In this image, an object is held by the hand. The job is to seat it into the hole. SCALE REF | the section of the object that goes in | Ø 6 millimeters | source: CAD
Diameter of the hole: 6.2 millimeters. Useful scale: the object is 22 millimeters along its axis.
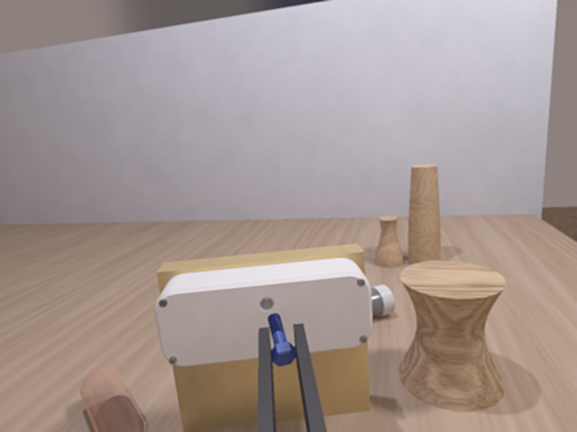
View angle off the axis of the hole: 25.9°
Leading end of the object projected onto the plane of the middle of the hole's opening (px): (272, 305)
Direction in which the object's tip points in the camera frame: [-0.23, -0.56, 0.80]
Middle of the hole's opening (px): (267, 304)
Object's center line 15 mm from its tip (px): (280, 344)
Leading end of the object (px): (273, 317)
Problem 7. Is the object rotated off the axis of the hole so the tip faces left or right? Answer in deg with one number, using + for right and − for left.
-9.0
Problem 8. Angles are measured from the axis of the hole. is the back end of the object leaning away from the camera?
yes
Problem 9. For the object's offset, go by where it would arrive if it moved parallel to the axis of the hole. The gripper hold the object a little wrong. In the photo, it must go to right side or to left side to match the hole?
Left side
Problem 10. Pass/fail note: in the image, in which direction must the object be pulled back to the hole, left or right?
Left
